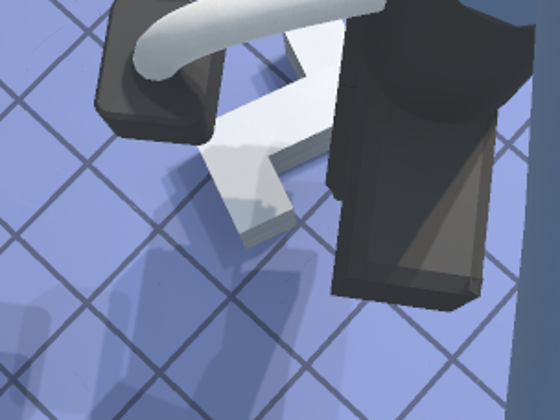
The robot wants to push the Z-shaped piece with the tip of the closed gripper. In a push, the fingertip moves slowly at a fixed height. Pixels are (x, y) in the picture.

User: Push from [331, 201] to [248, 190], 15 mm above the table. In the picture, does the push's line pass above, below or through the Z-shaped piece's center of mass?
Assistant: Below it

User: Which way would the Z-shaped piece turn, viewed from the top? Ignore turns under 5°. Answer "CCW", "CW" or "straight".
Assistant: CW
